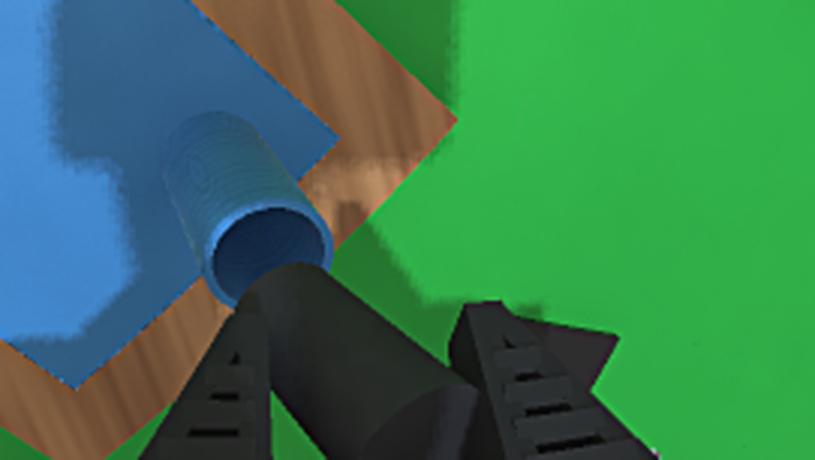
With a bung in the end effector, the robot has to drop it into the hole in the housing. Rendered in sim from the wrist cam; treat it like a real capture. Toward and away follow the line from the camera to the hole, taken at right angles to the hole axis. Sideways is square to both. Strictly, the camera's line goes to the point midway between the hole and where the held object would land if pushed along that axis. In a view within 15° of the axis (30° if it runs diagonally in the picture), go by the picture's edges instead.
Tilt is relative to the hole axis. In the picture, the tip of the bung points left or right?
left
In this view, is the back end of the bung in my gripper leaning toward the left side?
No
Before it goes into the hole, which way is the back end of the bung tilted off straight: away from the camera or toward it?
The back end is tilted 12° away from the camera.
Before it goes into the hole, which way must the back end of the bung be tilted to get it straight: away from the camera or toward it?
The back end must be tilted 12° toward the camera.
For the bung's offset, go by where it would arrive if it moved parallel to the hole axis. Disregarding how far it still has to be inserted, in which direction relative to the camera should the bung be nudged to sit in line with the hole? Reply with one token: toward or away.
away
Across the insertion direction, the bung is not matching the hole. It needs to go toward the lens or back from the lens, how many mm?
Back from the lens, 3 mm.
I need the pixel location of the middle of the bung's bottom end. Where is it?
(283, 310)
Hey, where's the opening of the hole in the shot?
(269, 258)
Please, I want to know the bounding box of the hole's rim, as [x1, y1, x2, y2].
[212, 207, 324, 306]
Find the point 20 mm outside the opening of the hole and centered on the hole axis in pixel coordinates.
(307, 323)
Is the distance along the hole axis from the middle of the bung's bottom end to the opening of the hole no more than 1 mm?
no
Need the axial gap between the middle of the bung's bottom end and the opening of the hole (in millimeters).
19 mm
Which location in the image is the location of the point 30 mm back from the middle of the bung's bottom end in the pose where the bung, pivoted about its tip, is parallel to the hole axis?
(360, 442)
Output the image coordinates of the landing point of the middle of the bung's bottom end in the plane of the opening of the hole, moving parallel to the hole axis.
(249, 249)
